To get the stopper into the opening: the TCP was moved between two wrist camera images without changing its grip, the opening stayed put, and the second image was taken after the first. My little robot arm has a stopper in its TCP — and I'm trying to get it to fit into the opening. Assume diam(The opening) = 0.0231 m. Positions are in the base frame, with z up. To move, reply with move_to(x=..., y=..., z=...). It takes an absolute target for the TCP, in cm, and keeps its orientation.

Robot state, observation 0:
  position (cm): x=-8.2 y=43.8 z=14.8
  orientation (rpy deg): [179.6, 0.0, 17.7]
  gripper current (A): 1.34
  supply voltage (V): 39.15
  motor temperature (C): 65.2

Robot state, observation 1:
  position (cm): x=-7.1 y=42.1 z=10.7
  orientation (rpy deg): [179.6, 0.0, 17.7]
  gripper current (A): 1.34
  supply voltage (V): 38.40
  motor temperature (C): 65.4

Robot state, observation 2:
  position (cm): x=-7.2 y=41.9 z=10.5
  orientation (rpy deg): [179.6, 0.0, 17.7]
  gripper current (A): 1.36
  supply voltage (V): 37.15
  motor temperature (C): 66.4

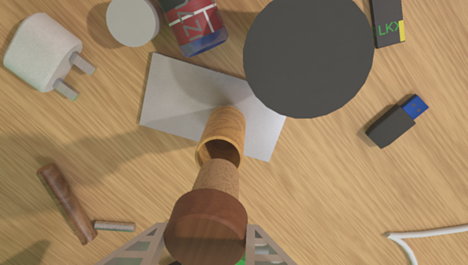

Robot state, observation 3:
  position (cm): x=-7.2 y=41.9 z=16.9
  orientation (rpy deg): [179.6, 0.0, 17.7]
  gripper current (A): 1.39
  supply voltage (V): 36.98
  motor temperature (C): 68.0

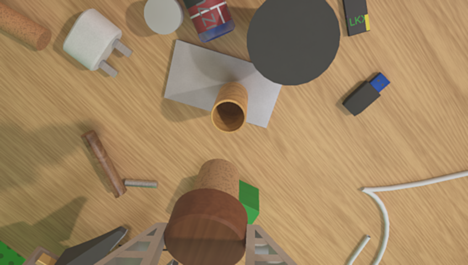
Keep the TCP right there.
move_to(x=-7.2, y=41.9, z=16.9)
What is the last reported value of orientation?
[179.6, 0.0, 17.7]
